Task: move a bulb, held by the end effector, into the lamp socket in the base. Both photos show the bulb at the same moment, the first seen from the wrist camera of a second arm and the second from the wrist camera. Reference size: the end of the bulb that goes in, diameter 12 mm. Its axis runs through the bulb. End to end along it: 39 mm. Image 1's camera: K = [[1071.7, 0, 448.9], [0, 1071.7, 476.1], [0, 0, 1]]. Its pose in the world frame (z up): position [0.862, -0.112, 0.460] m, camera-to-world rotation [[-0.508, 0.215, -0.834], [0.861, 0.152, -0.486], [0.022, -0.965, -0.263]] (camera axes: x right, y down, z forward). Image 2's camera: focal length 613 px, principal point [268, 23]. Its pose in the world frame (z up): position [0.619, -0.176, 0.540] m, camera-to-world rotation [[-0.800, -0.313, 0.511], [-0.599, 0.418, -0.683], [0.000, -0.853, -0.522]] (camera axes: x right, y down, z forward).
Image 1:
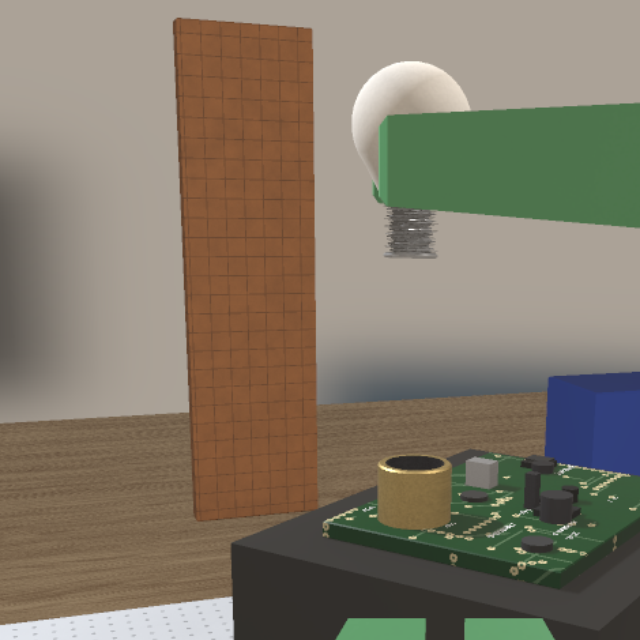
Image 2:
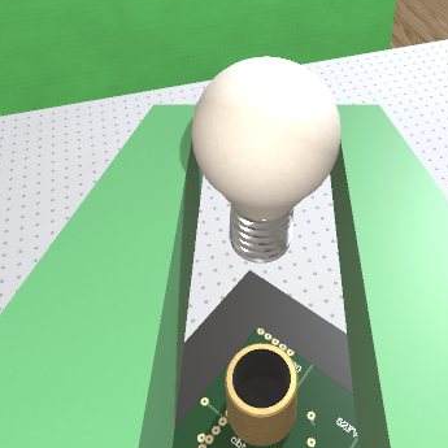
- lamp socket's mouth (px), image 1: [415, 462]
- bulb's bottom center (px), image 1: [410, 257]
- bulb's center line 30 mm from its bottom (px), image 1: [412, 109]
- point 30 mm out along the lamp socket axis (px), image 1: [416, 328]
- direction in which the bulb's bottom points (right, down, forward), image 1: [-0.02, 0.98, 0.22]
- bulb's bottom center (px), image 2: [260, 238]
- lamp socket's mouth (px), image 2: [261, 377]
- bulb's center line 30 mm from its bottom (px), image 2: [267, 116]
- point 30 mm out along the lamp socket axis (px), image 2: [260, 294]
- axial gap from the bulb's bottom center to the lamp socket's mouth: 45.0 mm
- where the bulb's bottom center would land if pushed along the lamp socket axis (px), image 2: [261, 370]
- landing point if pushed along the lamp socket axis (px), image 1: [408, 462]
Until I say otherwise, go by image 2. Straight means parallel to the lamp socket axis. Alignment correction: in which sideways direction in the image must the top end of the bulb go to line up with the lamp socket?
Left
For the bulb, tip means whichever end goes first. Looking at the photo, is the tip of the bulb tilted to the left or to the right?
To the left.
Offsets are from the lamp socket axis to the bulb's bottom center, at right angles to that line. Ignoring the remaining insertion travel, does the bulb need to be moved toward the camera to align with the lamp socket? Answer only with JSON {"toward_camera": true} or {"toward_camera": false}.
{"toward_camera": true}
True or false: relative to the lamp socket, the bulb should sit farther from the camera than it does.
False
